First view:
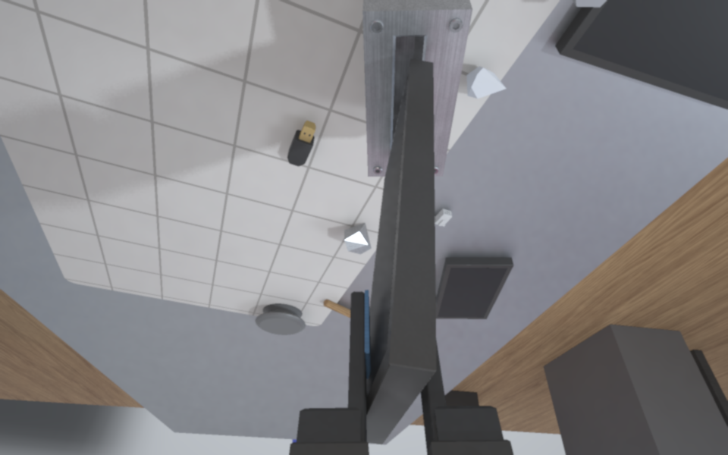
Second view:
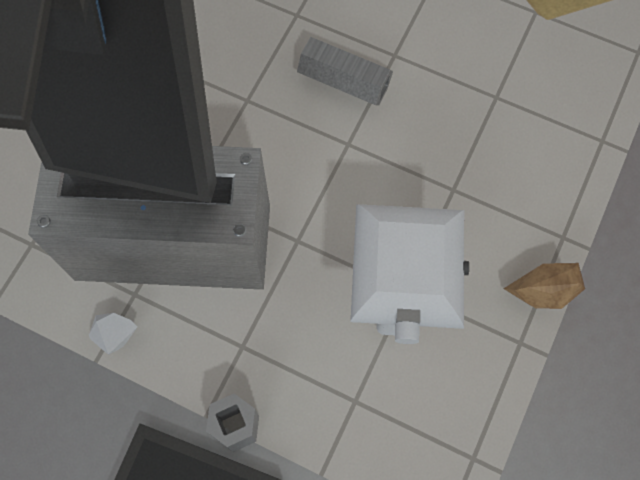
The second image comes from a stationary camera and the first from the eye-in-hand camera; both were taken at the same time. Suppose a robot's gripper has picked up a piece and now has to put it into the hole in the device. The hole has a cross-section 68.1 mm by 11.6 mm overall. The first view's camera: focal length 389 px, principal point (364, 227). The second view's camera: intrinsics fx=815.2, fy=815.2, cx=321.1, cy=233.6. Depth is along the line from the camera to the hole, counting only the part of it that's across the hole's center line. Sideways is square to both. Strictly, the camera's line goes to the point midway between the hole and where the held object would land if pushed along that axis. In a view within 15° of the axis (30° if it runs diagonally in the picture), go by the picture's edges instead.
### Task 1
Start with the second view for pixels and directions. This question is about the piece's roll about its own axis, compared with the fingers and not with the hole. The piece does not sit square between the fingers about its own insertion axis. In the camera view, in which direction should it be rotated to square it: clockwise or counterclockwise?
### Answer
Counterclockwise
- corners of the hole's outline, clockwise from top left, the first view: (395, 37), (424, 37), (413, 163), (391, 163)
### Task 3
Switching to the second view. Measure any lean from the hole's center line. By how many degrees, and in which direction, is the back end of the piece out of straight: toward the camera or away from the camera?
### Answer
2°, away from the camera
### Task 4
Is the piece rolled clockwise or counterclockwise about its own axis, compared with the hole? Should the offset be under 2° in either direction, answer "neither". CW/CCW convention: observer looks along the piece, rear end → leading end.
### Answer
clockwise
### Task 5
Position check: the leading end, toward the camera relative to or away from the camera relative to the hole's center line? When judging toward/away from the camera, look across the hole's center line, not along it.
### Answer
away
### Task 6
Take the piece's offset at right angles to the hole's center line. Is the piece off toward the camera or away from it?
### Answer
away
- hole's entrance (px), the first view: (405, 109)
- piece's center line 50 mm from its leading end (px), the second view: (108, 104)
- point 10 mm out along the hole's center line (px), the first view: (406, 123)
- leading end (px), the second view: (131, 176)
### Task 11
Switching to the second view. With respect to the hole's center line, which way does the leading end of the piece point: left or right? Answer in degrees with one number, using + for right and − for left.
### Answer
-5
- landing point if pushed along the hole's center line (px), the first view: (404, 117)
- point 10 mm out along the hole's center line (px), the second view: (141, 175)
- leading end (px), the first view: (405, 128)
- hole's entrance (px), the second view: (146, 185)
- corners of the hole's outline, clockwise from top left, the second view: (63, 168), (232, 176), (230, 202), (59, 195)
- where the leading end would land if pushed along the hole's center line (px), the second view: (136, 184)
